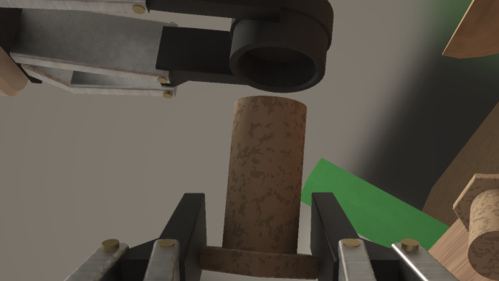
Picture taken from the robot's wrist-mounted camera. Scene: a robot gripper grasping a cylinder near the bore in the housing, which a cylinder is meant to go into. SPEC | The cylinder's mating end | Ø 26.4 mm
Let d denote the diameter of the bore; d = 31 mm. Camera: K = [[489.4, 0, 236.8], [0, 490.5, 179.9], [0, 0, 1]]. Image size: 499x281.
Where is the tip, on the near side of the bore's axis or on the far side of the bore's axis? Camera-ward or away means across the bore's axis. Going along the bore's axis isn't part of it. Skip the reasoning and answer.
near side

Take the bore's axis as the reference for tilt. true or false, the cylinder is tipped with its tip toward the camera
true

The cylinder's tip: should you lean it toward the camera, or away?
away

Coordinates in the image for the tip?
(270, 106)

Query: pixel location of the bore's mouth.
(276, 70)

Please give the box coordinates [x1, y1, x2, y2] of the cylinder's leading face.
[234, 95, 306, 116]

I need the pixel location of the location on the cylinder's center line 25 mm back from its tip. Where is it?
(265, 174)

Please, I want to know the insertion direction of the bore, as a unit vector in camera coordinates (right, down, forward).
[0.13, -0.95, 0.30]

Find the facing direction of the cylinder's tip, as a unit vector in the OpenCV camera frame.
[0.08, -0.99, 0.12]

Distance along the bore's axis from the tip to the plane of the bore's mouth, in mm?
20.6 mm

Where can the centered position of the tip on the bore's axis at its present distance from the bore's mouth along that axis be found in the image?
(270, 117)

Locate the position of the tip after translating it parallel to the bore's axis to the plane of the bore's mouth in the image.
(276, 57)

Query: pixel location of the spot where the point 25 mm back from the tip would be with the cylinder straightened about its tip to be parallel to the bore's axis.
(262, 171)
